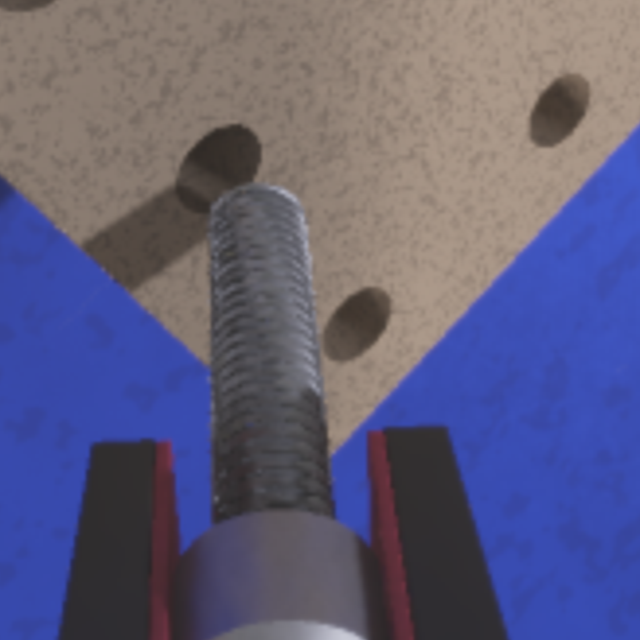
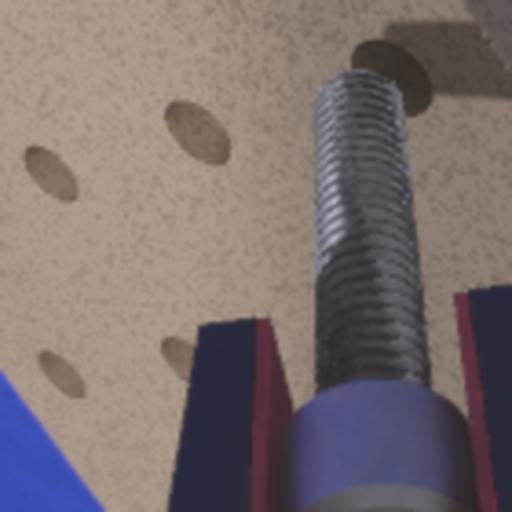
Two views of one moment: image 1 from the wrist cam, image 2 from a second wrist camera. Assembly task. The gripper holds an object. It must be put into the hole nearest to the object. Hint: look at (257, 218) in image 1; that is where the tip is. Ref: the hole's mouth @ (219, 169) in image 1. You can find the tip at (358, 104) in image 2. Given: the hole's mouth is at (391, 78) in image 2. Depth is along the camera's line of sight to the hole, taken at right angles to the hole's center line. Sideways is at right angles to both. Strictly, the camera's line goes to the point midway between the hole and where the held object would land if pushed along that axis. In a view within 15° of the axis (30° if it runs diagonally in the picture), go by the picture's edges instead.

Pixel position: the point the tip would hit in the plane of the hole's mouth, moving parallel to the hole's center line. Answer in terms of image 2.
(388, 65)

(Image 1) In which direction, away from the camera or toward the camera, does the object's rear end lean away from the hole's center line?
Toward

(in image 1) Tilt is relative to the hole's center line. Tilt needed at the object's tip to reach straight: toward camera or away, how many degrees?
Toward, 19°

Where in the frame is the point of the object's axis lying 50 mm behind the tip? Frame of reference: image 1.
(277, 584)

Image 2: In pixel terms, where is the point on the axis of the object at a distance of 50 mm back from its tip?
(377, 449)

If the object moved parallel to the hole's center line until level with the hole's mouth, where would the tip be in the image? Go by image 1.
(220, 183)

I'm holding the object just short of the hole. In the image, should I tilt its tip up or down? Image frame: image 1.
Down

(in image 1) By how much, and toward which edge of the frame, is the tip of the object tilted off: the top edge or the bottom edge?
26° toward the top edge

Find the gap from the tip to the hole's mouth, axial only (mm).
8.3 mm

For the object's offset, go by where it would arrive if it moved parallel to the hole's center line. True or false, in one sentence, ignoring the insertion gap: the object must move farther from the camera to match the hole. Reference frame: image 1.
False, it must not move farther from the camera.

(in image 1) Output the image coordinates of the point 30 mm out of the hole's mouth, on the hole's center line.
(368, 310)

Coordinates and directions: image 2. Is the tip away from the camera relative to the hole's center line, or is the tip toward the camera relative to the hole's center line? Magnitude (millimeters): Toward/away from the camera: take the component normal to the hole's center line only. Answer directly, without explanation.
Toward, 1.8 mm

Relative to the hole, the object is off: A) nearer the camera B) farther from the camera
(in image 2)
A

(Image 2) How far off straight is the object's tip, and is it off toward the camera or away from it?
20°, away from the camera

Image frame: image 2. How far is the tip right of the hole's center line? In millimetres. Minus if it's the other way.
-1.3

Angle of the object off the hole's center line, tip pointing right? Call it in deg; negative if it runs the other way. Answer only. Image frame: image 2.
-26

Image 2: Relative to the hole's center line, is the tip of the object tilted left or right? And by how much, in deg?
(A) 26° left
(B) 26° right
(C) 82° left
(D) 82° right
A
